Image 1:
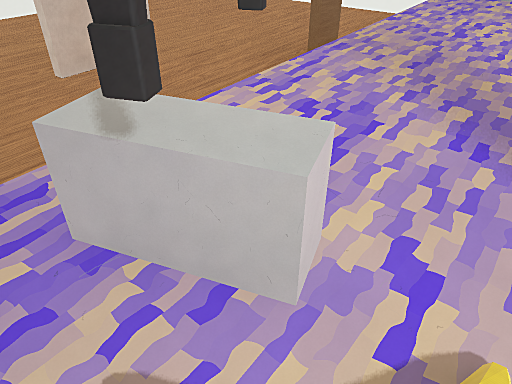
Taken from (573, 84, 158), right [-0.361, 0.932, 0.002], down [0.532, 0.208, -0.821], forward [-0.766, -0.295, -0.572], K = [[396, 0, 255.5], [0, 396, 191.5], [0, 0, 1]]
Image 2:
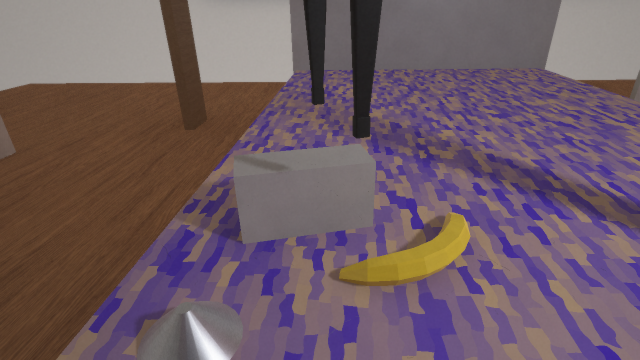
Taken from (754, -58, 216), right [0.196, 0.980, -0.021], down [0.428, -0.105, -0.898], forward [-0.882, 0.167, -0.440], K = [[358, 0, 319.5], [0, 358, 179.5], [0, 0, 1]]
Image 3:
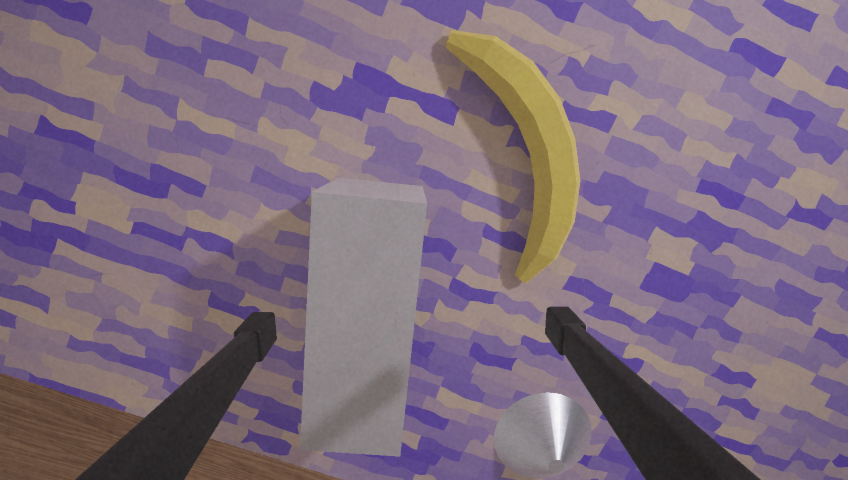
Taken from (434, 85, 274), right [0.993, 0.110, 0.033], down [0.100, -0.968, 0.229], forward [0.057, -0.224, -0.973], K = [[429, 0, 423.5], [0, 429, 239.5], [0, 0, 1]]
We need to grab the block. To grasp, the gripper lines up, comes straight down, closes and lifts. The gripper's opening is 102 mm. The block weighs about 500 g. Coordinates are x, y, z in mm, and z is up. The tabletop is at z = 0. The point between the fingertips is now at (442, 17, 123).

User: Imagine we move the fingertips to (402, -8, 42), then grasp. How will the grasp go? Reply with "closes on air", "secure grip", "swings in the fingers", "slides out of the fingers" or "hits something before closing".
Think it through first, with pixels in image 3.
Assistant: Open fingertips: (244, 300) and (425, 297)
Their height above the table: 42 mm
Way in: clear.
The fingers overlap it by 33 mm from their tips.
Width at the pads: 53 mm
Once gripped, the pads press on it head-on.
Weight: about 500 g
Center of mass: (366, 306), 7 mm horizontally from the middle of where it's gripped
The pads can hold that.
Answer: secure grip

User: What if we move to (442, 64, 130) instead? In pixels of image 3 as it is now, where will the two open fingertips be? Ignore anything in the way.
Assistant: (273, 206) and (576, 203)
